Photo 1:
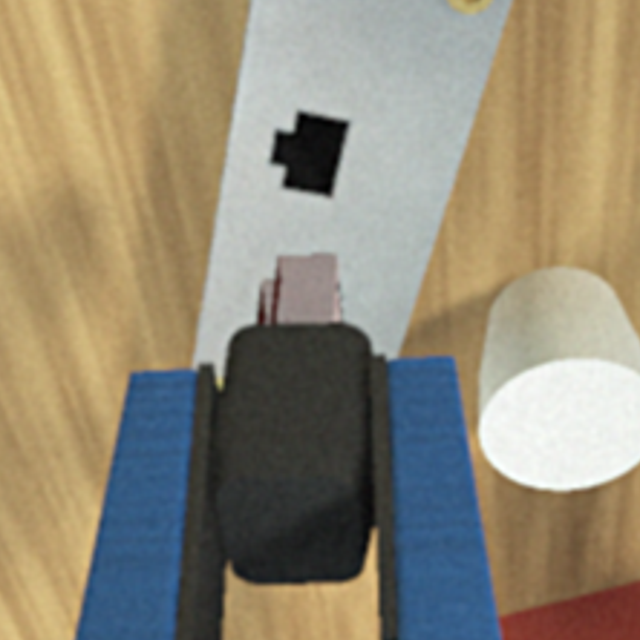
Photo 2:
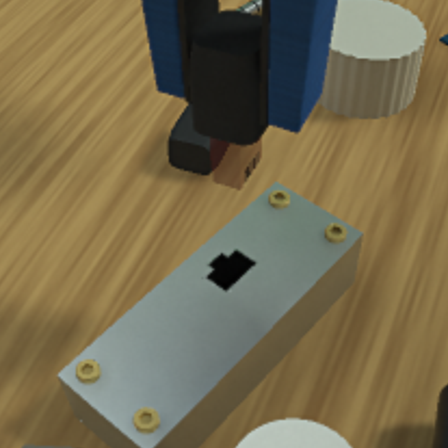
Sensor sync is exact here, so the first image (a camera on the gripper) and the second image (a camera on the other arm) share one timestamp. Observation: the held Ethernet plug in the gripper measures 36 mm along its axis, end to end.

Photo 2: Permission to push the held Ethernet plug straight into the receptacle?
Not yet. Turn the held Ethernet plug 16 degrees clockwise, as seen from its rear end. Shift the held Ethernet plug 2.0 mm to the left and 2.3 mm toward the viewer. Then guide it straight in.
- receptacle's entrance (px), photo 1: (315, 155)
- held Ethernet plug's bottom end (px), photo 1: (312, 295)
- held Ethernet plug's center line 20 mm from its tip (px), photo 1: (302, 415)
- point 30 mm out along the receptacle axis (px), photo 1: (308, 298)
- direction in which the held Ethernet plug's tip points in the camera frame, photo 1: [0.00, -0.74, 0.67]
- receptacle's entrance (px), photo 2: (231, 270)
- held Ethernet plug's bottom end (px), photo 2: (238, 170)
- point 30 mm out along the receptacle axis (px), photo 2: (229, 188)
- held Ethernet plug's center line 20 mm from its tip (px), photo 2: (236, 99)
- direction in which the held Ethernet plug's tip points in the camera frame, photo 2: [-0.04, 0.65, 0.76]
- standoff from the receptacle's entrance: 33.2 mm
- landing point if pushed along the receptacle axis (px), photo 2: (238, 263)
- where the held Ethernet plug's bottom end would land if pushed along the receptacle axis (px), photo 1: (319, 135)
